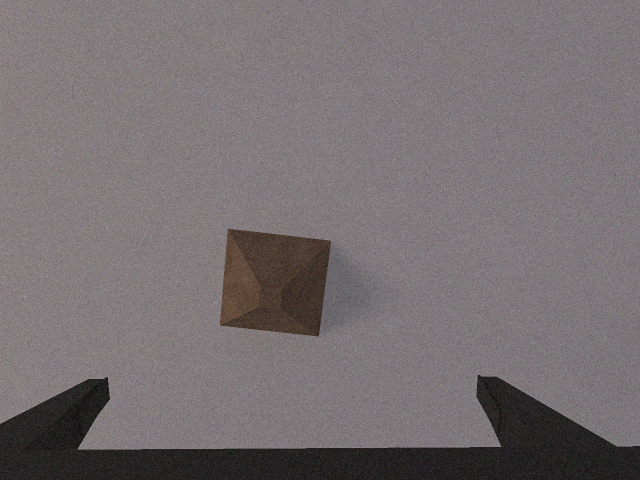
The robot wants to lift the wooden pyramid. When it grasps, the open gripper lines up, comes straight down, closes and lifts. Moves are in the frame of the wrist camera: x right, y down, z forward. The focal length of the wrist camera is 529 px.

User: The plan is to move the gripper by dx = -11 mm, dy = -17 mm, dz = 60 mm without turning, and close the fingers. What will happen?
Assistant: It slips out of the fingers as they lift.

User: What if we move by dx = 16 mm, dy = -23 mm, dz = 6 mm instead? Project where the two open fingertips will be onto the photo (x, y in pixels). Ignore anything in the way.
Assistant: (184, 286) and (534, 284)

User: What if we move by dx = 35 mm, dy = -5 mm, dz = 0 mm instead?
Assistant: (259, 365) and (627, 363)

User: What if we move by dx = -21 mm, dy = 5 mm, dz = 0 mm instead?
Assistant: (19, 407) and (387, 405)

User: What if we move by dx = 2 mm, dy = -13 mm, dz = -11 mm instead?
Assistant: (95, 343) and (499, 340)
